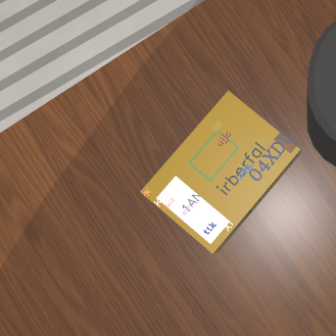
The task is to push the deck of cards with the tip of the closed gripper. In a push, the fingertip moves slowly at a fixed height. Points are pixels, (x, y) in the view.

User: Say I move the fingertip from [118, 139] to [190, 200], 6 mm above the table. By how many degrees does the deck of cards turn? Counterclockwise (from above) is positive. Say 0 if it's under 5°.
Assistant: 30
